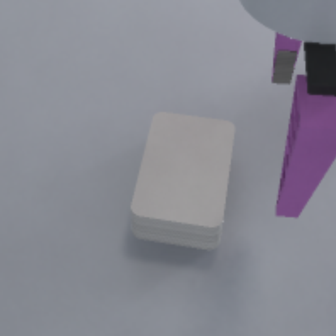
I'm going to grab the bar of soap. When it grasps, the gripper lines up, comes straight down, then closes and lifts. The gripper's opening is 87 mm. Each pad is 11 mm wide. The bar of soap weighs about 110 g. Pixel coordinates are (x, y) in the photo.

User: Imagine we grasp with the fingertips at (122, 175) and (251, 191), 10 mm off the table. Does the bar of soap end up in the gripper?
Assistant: Yes
